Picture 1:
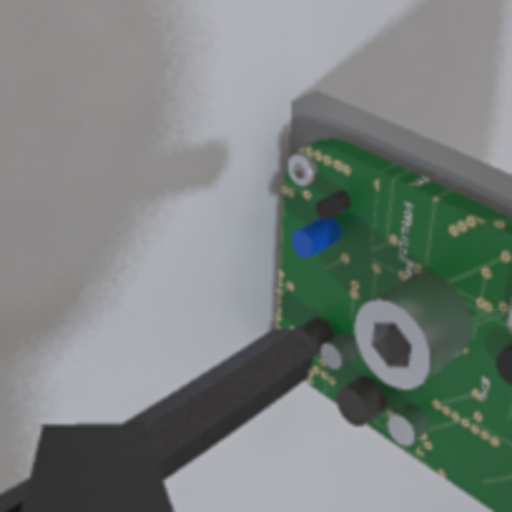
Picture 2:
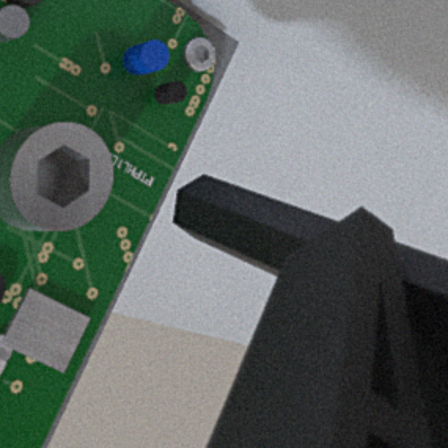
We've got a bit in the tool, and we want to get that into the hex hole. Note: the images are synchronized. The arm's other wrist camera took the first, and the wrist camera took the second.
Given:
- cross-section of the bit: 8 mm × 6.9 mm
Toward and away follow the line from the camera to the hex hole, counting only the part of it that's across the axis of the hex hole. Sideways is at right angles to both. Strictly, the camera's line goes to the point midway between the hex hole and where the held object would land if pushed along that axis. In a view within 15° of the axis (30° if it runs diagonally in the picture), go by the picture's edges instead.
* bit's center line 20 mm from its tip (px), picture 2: (287, 241)
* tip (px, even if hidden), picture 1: (292, 352)
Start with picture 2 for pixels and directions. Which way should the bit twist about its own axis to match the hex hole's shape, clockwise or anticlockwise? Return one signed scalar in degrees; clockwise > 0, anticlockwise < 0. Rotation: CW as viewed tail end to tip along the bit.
-4.4
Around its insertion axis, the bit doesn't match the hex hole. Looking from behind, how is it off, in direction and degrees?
Clockwise by 4.4°
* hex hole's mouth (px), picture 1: (391, 345)
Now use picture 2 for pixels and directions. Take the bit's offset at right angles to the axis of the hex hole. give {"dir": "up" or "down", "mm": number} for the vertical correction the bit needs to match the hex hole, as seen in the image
{"dir": "up", "mm": 4}
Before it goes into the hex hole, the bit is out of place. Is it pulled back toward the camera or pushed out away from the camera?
Pushed out
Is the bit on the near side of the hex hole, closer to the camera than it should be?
No
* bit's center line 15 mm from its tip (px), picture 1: (219, 401)
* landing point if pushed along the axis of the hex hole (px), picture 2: (125, 206)
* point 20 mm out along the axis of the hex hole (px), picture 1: (296, 407)
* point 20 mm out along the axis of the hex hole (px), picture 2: (124, 171)
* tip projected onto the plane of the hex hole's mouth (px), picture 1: (397, 287)
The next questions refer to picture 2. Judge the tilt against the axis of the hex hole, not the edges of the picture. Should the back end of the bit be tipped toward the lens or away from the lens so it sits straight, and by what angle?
Toward the lens, 1.8°
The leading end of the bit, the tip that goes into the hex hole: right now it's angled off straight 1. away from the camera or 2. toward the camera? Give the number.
2
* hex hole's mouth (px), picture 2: (63, 176)
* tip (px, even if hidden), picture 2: (197, 205)
